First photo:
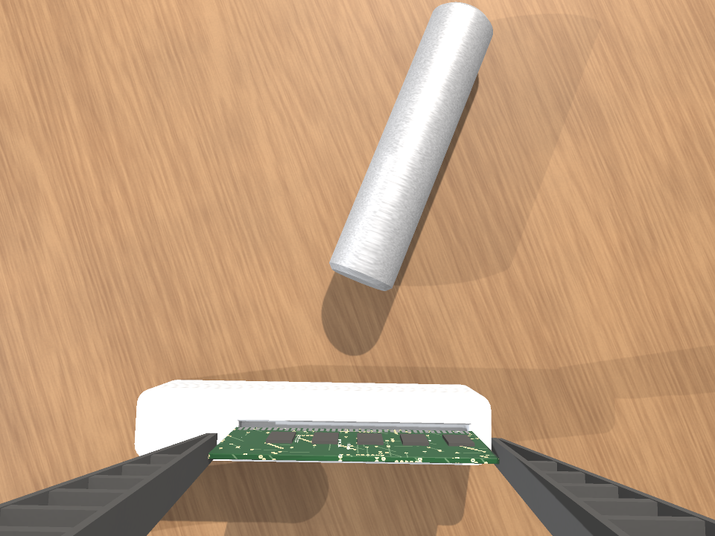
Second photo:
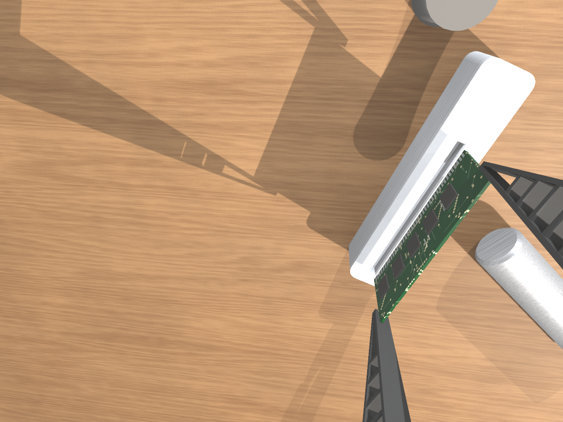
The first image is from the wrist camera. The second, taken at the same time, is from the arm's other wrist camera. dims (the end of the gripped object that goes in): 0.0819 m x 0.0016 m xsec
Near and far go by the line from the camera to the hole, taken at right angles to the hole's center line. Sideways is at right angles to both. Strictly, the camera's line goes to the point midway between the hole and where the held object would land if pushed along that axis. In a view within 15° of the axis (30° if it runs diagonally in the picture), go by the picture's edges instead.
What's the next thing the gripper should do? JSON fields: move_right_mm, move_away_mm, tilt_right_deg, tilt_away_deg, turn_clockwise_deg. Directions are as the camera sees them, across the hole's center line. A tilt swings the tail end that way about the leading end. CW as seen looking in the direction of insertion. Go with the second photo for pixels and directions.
{"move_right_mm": -0.3, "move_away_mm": -0.5, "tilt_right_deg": 0, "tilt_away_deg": 0, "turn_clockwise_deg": 0}

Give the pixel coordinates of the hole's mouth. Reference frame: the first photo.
[353, 428]

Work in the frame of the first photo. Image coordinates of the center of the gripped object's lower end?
[354, 431]

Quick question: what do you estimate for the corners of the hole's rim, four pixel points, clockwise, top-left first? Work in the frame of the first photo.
[238, 421], [469, 425], [469, 435], [238, 431]

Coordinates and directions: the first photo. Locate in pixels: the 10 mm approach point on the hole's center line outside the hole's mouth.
[353, 435]

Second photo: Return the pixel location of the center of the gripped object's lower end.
[415, 221]

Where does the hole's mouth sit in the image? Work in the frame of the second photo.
[412, 214]

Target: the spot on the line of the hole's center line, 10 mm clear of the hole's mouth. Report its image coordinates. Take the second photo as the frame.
[415, 224]

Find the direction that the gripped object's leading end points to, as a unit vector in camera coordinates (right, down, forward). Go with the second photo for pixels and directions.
[0.12, -0.47, 0.88]

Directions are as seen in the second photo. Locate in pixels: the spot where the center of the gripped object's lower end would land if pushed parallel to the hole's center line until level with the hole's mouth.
[413, 214]

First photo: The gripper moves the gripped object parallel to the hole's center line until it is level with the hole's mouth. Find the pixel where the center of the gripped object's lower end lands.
[354, 426]

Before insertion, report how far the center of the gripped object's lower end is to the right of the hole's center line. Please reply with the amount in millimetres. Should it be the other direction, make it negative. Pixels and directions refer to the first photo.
0.1

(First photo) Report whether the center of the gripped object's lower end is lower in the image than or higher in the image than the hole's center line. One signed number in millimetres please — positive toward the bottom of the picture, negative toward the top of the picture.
-0.6
